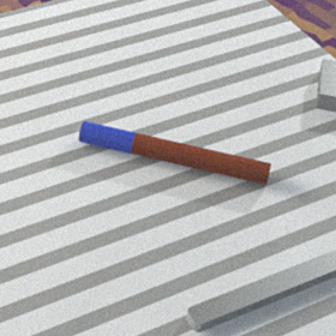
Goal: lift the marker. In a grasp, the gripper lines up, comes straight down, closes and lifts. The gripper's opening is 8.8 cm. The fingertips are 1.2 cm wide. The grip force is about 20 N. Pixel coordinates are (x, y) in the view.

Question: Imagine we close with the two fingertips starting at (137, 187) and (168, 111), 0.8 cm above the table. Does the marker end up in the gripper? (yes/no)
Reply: yes
